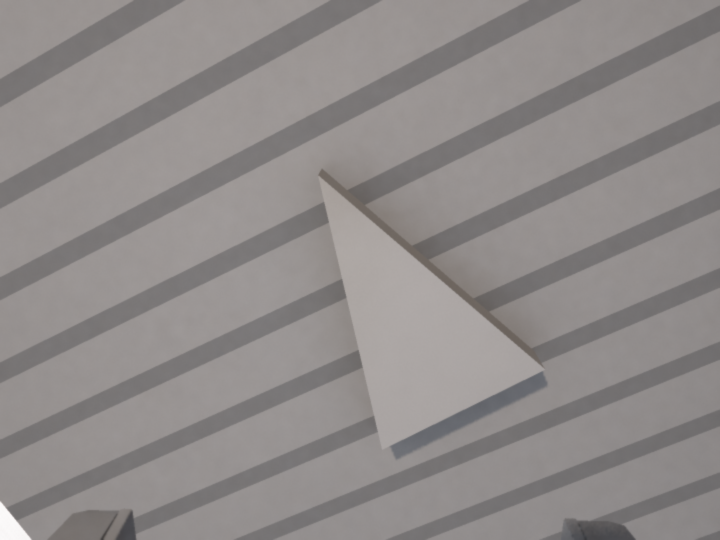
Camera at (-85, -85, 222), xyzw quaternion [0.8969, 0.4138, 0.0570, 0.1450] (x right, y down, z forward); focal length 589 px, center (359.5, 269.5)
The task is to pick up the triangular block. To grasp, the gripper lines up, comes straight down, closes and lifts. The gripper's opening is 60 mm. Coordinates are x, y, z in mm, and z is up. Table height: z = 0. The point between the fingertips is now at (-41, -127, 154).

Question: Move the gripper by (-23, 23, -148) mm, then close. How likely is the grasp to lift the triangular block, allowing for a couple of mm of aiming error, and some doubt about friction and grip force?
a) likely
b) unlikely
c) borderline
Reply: c
